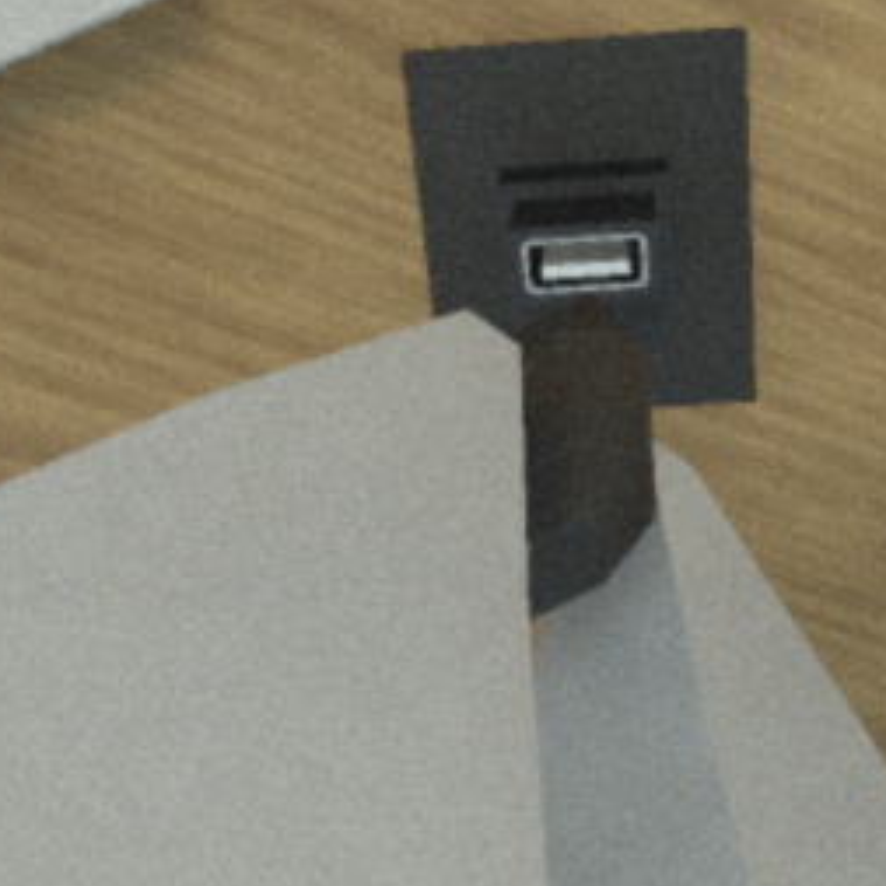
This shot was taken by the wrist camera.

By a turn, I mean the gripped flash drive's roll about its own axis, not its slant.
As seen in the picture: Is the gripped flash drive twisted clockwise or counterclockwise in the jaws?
clockwise
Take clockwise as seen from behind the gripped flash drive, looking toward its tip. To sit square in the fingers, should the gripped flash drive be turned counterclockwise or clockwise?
counterclockwise
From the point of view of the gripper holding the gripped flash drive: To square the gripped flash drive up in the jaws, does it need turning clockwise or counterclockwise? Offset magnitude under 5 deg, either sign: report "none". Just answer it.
counterclockwise
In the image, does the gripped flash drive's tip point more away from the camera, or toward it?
away
